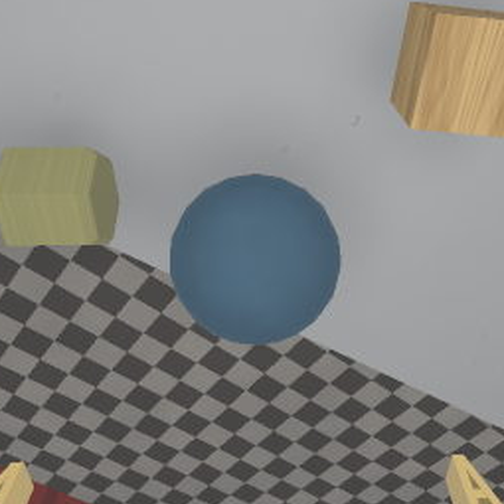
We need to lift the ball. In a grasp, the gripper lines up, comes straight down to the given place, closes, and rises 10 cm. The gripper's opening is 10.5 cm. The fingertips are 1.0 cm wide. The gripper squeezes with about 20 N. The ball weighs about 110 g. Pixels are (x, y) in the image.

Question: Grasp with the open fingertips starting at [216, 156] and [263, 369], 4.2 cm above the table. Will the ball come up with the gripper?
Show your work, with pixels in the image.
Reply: Way in: clear.
The fingers overlap it by 2.9 cm from their tips.
Width at the pads: 6.7 cm
Once gripped, the pads press on it about 10° from head-on.
Weight: about 110 g
Center of mass: [255, 259], 0.6 cm horizontally from the middle of where it's gripped
The pads can hold that.
Answer: Yes
